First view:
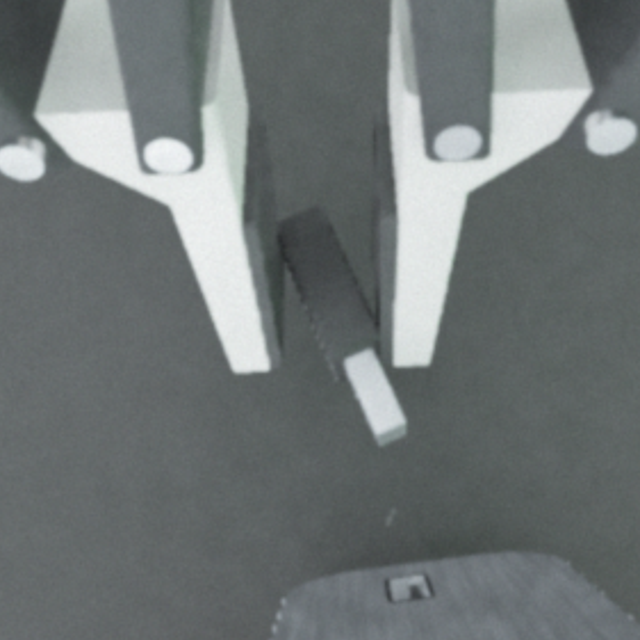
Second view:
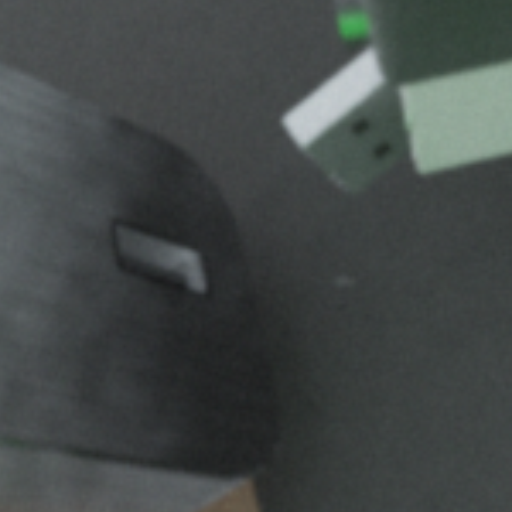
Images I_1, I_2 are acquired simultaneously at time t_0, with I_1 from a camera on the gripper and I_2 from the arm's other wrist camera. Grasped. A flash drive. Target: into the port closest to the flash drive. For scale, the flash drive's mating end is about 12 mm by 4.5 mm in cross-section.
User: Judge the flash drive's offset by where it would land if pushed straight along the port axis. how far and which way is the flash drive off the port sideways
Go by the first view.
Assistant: 0.8 mm right
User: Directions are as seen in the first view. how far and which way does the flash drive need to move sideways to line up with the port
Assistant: 0.8 mm left
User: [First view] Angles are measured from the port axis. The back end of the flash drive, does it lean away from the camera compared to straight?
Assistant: Yes
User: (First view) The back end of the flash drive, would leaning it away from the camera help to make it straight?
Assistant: No
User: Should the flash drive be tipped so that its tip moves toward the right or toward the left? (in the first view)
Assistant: Its tip should move toward the left.
